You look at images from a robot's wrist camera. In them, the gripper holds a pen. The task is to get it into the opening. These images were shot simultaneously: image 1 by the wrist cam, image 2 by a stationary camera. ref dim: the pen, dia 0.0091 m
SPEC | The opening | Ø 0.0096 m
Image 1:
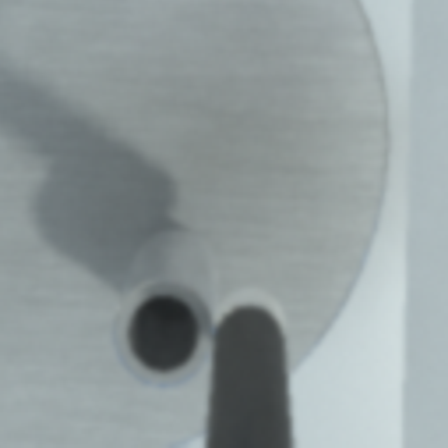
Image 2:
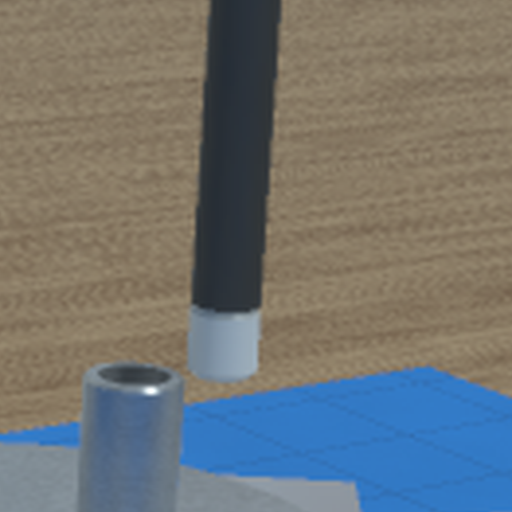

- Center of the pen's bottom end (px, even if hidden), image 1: (249, 322)
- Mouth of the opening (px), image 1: (163, 333)
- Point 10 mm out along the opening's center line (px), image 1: (159, 356)
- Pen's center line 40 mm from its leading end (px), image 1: (249, 428)
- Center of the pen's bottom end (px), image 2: (221, 374)
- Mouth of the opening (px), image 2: (134, 375)
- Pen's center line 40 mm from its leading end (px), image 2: (240, 71)
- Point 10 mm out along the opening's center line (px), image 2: (138, 300)
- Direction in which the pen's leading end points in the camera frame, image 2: [-0.05, 0.96, 0.26]
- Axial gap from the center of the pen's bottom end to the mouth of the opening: 0.2 mm
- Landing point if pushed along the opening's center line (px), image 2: (221, 375)
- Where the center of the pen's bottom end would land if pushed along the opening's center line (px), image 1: (249, 322)
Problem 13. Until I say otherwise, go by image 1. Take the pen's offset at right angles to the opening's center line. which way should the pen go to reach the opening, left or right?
left
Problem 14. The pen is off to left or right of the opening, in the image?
Right
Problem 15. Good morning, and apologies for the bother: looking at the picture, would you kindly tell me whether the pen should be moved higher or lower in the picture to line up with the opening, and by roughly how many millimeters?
Lower, by 1.4 mm
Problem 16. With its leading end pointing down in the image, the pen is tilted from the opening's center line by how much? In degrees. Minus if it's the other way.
0
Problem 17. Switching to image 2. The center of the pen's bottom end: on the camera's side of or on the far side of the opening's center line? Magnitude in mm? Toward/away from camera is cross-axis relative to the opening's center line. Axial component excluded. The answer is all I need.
Far side, 2.3 mm
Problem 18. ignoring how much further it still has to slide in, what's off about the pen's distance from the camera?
it's too far
